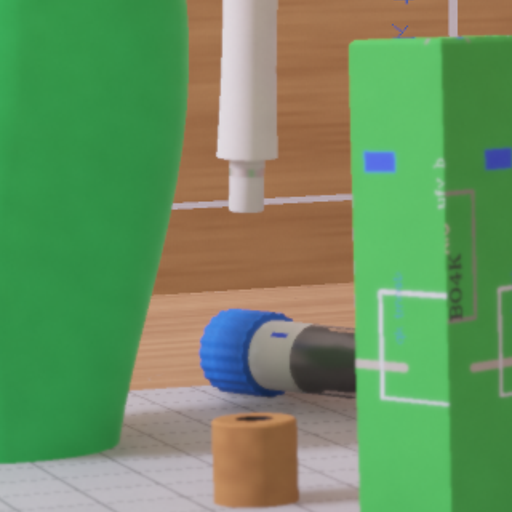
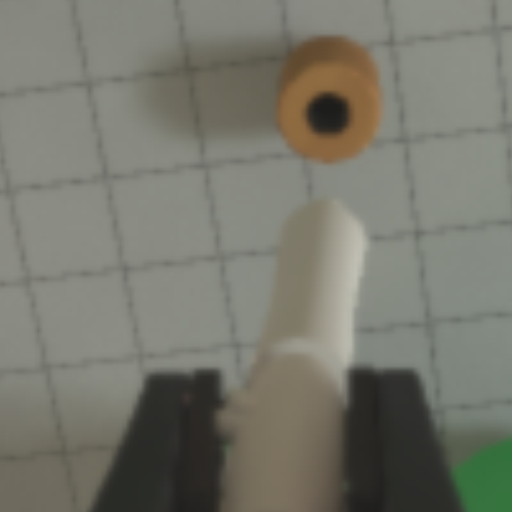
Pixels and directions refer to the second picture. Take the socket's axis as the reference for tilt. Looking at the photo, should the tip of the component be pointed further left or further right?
It should be pointed further left.

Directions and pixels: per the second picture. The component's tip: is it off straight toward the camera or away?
Away, by 4°.

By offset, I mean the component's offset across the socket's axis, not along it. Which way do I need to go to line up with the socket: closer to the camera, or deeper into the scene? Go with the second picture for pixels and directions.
Closer to the camera.

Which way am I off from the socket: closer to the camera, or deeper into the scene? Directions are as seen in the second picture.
Deeper into the scene.
